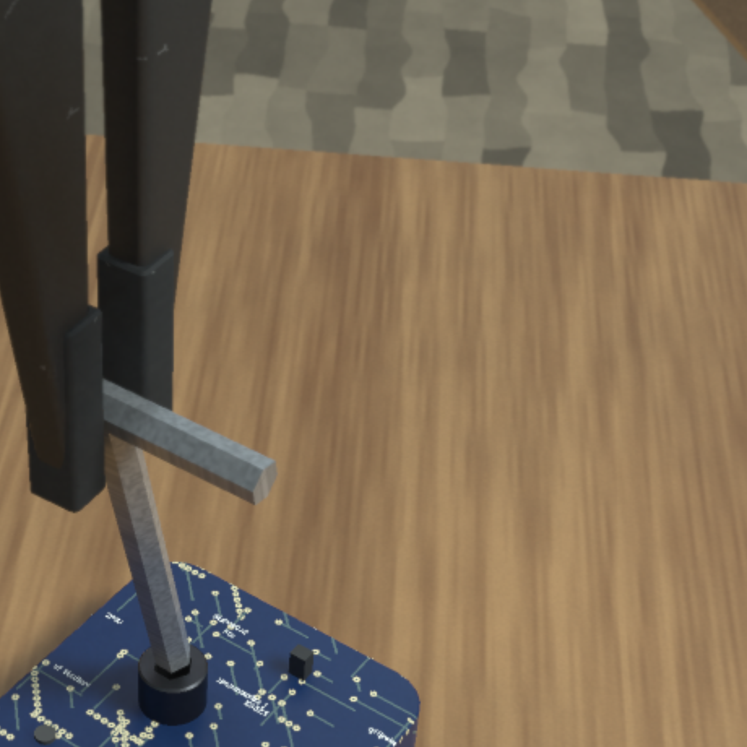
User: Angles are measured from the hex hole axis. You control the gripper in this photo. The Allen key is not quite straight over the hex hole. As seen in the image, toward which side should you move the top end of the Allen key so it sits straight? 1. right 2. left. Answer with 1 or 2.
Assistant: 1

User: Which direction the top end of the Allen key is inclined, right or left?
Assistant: It is inclined to the left.

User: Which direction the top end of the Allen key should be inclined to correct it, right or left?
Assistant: It should be inclined to the right.

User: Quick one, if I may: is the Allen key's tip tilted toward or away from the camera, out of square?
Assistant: Away

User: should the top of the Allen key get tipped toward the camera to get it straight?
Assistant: no
